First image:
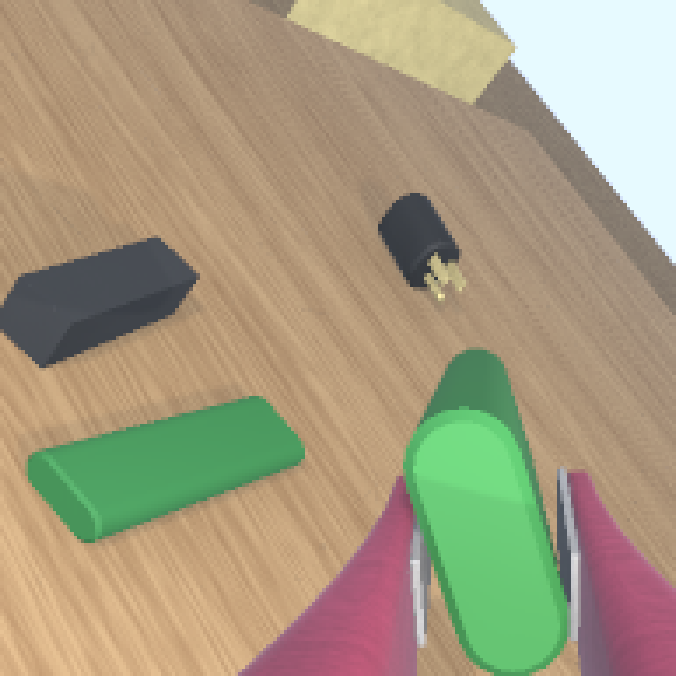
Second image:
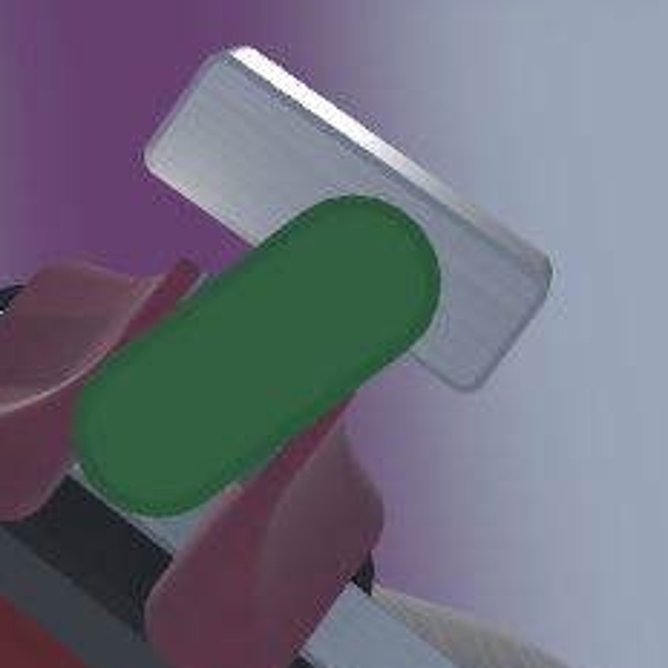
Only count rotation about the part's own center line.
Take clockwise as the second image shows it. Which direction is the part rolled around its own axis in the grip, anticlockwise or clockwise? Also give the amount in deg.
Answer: 16° clockwise

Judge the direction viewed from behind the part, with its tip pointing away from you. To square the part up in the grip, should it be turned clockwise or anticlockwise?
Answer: Clockwise

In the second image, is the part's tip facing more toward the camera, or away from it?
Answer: Toward

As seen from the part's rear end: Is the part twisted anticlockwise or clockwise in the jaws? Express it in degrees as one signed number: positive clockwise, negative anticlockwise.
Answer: -16
